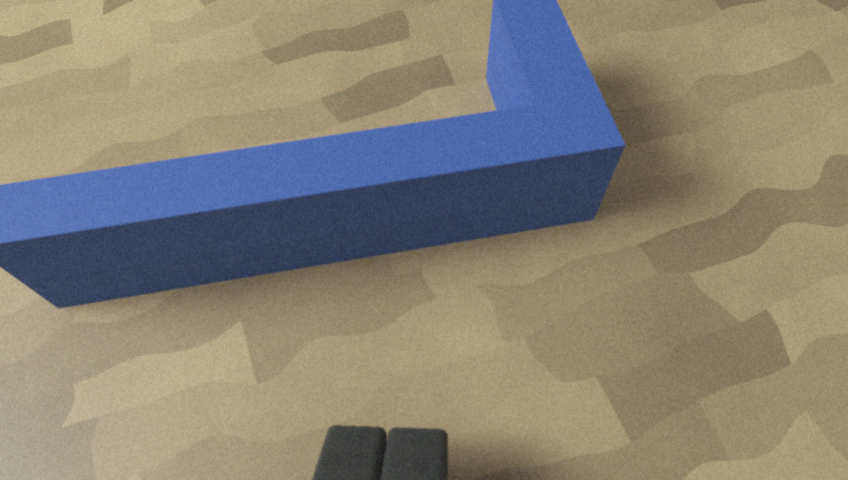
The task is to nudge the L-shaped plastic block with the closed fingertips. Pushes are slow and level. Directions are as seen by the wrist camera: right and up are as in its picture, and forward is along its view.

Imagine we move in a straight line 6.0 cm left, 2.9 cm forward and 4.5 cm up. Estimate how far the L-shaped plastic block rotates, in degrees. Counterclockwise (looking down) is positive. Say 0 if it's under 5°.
-12
